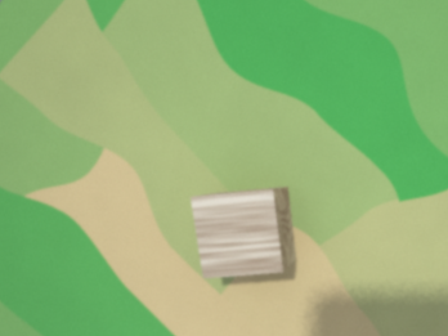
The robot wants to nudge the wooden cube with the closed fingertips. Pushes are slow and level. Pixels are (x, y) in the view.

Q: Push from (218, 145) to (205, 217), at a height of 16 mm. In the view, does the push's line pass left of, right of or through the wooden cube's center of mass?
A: Left of it

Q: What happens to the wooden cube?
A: It slides, and turns counterclockwise by about 30° (seen from above).
